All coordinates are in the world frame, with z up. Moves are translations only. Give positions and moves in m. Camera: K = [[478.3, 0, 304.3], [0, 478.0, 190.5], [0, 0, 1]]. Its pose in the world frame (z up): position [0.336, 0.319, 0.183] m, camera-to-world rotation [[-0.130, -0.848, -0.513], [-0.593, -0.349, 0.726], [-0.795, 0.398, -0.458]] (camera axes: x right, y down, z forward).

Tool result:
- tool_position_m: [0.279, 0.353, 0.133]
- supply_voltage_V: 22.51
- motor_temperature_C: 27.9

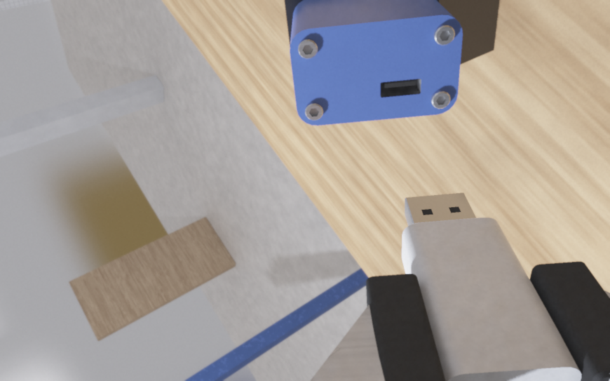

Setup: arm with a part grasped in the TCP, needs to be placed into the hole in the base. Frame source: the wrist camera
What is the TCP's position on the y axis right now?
0.353 m
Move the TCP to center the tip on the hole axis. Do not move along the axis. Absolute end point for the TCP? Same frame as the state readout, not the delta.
[0.280, 0.351, 0.131]
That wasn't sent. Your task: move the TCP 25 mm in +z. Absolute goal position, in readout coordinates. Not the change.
[0.279, 0.353, 0.158]
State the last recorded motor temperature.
27.9 C
